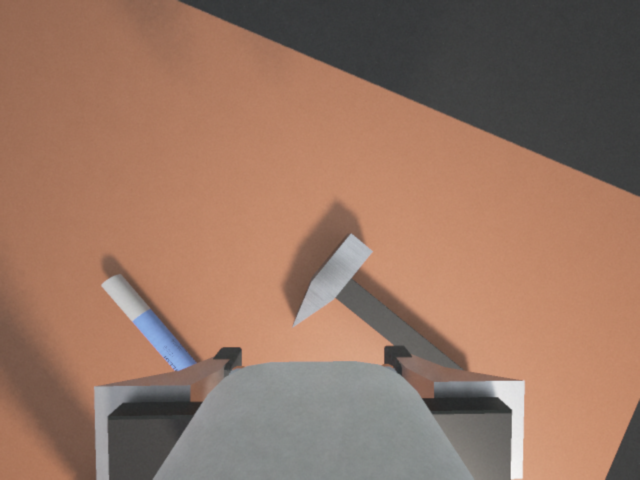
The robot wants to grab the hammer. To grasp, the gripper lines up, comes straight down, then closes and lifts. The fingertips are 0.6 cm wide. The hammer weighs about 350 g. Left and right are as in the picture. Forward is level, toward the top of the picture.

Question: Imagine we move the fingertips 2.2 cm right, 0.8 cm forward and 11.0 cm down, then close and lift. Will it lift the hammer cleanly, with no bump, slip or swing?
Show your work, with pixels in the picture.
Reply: Open fingertips: (304, 285) and (375, 285)
Their height above the table: 2.7 cm
Way in: clear.
Between the pads: nothing. They close 0.3 cm short of it.
Answer: No.

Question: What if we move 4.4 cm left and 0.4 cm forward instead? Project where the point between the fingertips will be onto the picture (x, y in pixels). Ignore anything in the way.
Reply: (205, 349)

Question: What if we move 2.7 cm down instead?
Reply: (313, 332)
